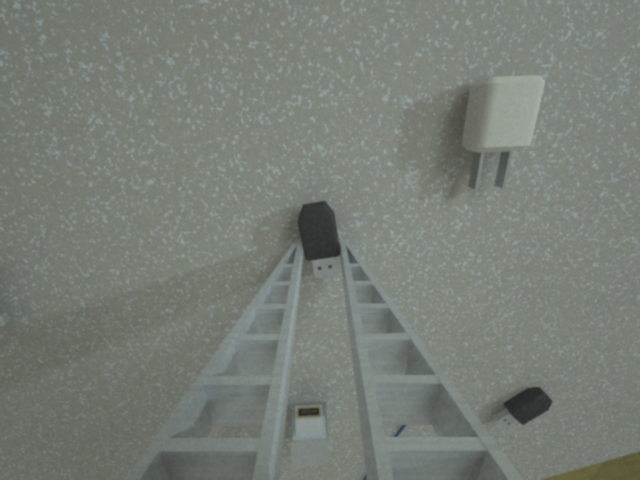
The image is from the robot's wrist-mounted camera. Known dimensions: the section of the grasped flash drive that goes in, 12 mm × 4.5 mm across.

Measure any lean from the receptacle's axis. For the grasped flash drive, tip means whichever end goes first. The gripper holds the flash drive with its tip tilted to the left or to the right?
The tip is tilted to the right.
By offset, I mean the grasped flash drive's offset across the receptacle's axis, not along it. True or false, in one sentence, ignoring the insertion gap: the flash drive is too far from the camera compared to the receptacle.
True, it is too far from the camera.
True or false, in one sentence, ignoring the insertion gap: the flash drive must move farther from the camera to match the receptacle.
False, it must not move farther from the camera.
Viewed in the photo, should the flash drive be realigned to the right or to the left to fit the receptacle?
Left
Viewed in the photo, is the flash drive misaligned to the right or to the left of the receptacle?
Right
